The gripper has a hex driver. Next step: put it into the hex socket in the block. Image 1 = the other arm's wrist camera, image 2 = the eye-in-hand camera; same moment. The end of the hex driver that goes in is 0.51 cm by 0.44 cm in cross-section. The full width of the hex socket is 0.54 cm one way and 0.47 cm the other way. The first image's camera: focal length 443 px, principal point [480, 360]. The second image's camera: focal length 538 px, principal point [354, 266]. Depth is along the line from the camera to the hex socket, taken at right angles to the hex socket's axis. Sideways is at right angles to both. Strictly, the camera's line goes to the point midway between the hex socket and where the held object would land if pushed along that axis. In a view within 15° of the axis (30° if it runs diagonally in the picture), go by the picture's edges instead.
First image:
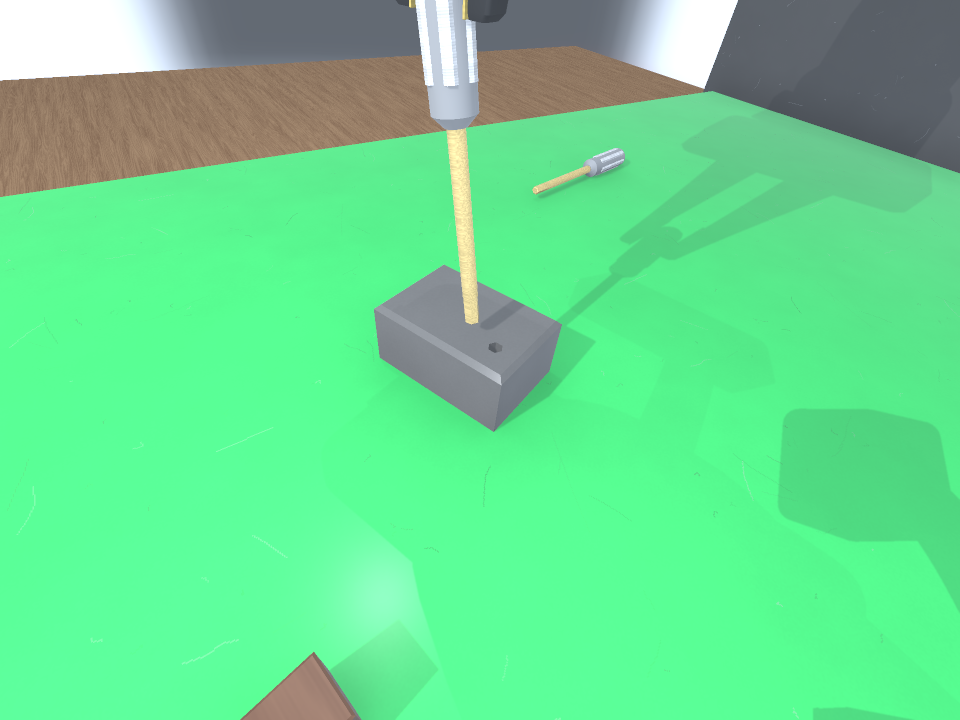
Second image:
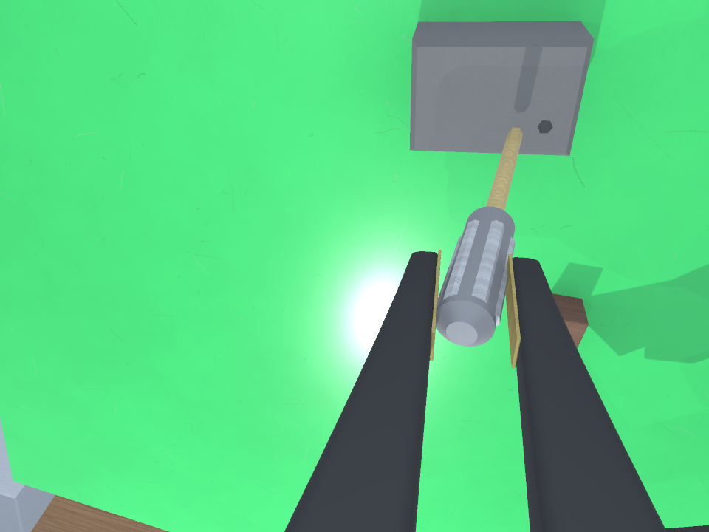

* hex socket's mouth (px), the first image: [495, 347]
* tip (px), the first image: [472, 320]
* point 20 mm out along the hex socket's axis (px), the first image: [501, 301]
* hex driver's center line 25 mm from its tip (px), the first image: [466, 253]
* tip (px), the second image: [515, 133]
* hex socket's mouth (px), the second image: [544, 127]
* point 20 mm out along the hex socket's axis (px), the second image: [551, 150]
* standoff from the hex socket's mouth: 6.2 mm
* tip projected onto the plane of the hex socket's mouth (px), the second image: [514, 126]
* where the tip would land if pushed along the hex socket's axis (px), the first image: [471, 334]
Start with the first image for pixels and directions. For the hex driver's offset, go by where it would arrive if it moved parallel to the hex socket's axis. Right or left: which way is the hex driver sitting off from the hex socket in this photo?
left
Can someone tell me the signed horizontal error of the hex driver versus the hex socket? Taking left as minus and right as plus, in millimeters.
-8.9 mm
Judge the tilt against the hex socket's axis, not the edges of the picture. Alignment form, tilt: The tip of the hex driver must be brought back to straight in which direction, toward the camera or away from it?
The tip must be brought back 5° away from the camera.
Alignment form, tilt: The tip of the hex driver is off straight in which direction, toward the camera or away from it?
The tip is off straight by 5° toward the camera.
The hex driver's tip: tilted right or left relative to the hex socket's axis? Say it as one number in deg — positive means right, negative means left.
8
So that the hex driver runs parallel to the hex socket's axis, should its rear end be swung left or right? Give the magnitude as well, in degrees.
8° right
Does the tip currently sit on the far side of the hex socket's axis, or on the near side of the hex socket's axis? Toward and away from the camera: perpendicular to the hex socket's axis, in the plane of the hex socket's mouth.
far side
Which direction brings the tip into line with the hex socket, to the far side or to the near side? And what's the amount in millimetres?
5.5 mm to the near side
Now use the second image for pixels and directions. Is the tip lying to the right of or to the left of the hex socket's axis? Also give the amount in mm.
9.8 mm left
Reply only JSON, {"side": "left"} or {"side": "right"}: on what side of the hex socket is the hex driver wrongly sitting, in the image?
{"side": "left"}
